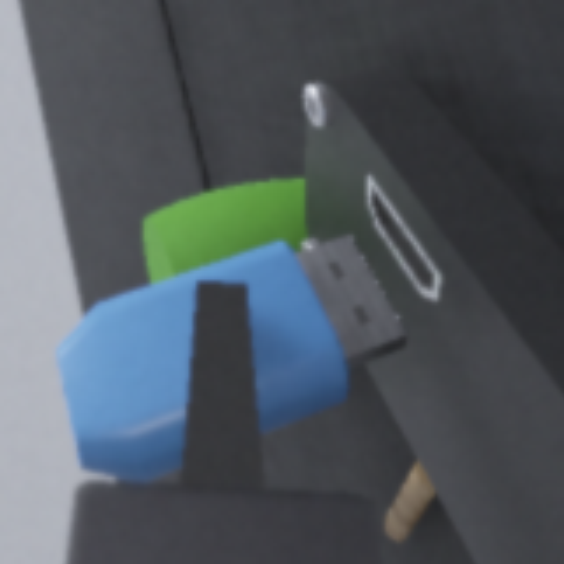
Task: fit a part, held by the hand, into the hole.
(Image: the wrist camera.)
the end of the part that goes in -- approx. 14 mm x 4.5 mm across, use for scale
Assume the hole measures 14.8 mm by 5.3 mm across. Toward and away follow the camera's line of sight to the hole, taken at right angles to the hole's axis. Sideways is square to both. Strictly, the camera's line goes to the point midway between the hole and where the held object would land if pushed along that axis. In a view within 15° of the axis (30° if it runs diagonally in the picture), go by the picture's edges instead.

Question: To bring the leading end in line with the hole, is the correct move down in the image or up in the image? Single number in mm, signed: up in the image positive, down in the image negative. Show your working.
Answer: Leading end at [376, 292], hole at [400, 240]
Gap along the axis ≈ 5.2 mm
Pushed straight in, it lands at [412, 278]
Its miss has a component of 39.9 px down in the image
Scale that way ≈ 8.92 px/mm
Offset = 39.9 / 8.92 = 4.5 mm
So: 4.5
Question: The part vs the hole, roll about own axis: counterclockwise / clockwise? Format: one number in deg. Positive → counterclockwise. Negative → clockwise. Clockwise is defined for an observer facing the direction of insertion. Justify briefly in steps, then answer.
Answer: Across its leading end, its midline runs from [349, 244] to [407, 344]
Matched to the hole, that would run from [349, 247] to [407, 342]
So it's rolled about 4° clockwise
So: -4
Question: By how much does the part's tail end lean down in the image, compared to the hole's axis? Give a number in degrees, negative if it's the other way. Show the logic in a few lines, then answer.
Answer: Leading end at [376, 292]
30 mm back along its center line: [155, 374]
If it were straight, that would be at [155, 374]
The difference has a component of 0.0 px down in the image
At about 9.95 px/mm, that's 0.0 / 9.95 = 0.0 mm
Its tail end leans asin(0.0 / 30) = 0° that way
So: 0
